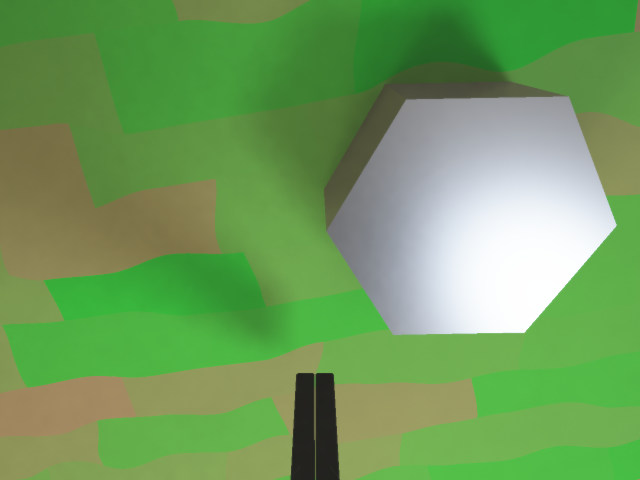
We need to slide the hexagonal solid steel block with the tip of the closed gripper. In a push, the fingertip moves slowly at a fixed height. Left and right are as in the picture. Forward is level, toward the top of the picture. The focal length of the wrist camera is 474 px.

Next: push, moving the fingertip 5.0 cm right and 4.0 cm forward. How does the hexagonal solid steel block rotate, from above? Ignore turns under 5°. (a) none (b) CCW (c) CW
b
